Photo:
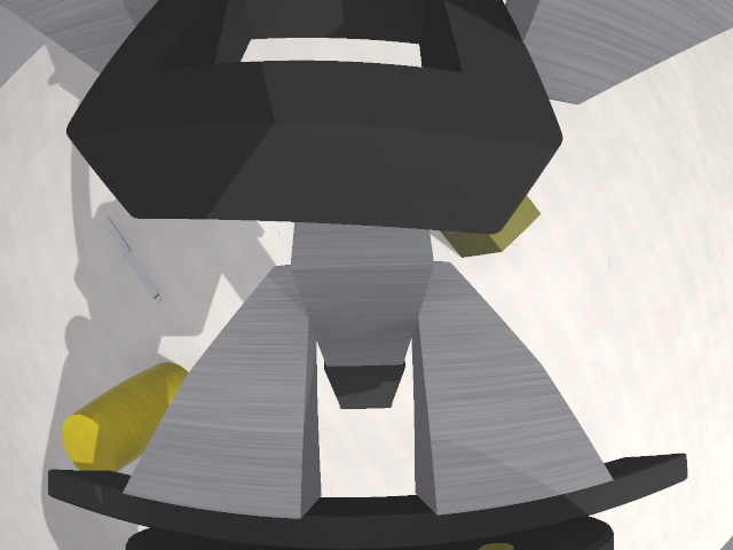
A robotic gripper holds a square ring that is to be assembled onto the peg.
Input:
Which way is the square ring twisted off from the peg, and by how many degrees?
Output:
Clockwise, 3°
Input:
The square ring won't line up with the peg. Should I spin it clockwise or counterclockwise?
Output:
Spin it 3° counterclockwise.
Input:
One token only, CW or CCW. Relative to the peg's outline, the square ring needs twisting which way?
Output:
CCW
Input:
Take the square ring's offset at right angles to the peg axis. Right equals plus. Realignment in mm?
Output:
4 mm
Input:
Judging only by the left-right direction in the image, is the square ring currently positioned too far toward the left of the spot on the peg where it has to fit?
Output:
Yes
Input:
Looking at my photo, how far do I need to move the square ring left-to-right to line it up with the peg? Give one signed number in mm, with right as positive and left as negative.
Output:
+4 mm
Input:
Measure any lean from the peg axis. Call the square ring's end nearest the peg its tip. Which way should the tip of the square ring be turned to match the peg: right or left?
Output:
Right
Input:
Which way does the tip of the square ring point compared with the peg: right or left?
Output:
Left
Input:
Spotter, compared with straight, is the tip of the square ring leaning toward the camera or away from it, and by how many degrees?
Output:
Away from the camera, 6°
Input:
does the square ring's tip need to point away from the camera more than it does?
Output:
no
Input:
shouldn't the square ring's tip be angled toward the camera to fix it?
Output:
yes
